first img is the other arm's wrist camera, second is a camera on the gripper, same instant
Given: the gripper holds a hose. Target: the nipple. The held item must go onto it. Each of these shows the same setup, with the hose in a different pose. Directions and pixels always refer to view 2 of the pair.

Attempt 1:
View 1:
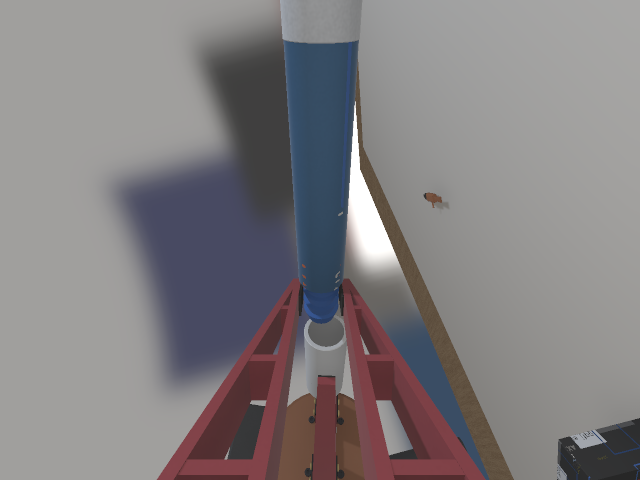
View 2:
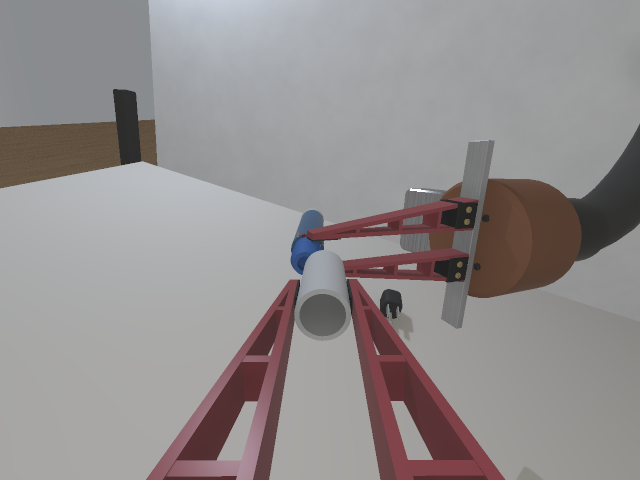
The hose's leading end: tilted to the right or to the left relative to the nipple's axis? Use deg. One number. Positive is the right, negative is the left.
1
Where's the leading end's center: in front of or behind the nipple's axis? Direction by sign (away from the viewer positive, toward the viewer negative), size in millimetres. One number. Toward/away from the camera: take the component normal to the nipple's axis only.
1.9
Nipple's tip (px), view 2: (305, 263)

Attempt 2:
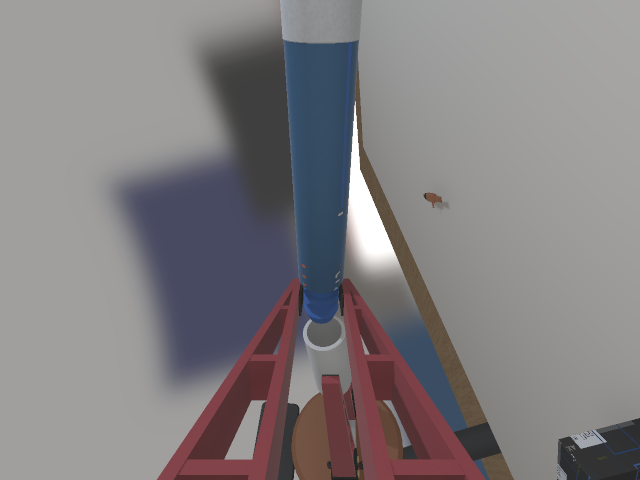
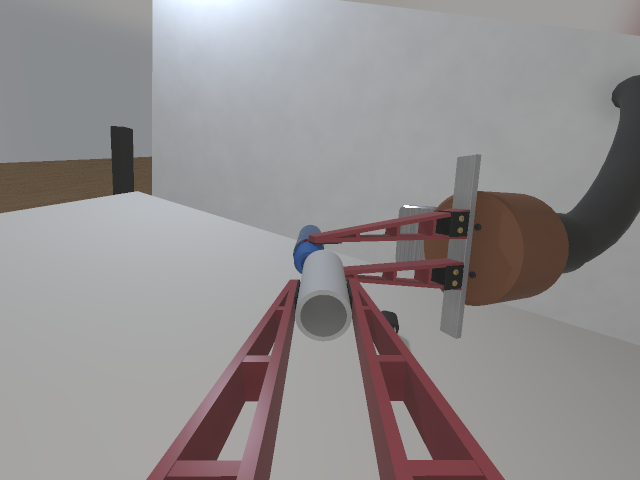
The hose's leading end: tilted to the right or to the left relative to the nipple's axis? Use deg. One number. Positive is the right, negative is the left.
2
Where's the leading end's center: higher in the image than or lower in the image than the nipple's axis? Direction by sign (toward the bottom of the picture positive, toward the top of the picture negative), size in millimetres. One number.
1.6
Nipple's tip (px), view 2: (308, 263)

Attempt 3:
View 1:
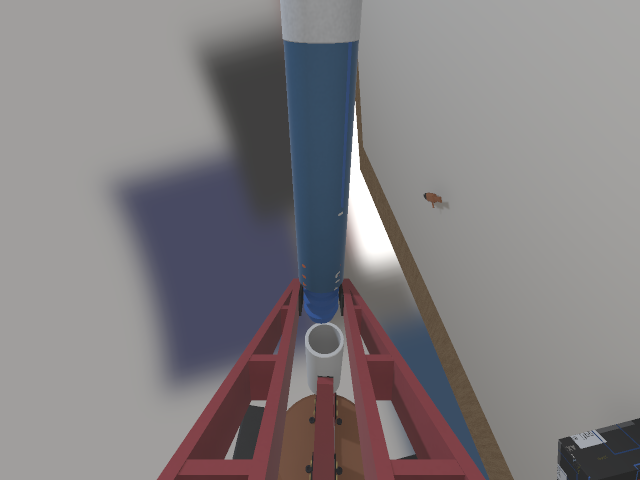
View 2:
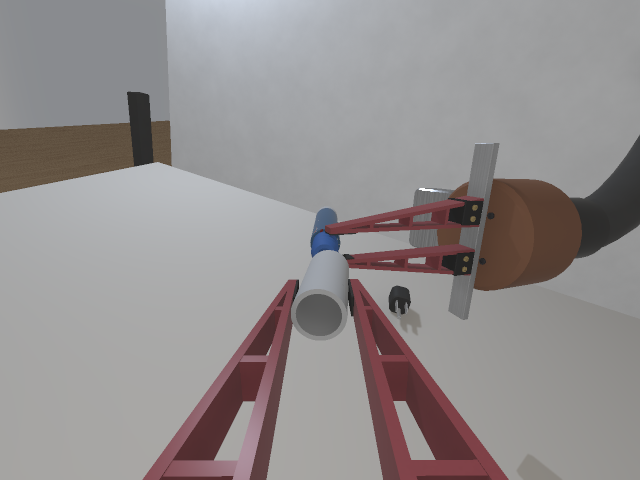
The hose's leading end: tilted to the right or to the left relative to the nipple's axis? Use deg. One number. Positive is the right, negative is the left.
4
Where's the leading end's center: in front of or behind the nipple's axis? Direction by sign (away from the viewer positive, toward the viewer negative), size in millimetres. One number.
1.7
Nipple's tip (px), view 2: (324, 255)
